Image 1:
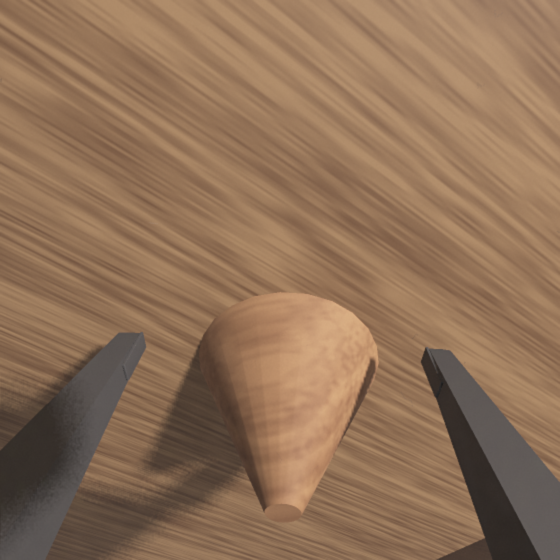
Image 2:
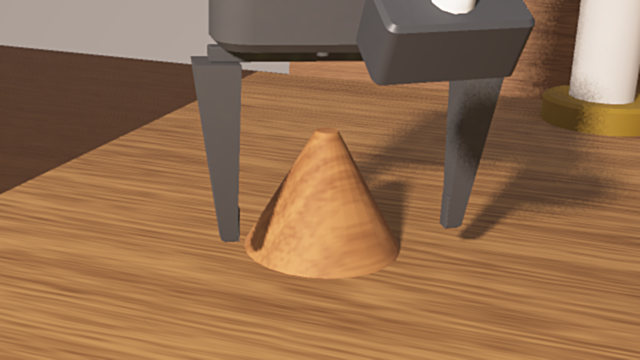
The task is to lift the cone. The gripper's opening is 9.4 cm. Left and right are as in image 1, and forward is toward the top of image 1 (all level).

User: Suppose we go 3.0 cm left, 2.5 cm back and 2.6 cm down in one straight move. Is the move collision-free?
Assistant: No
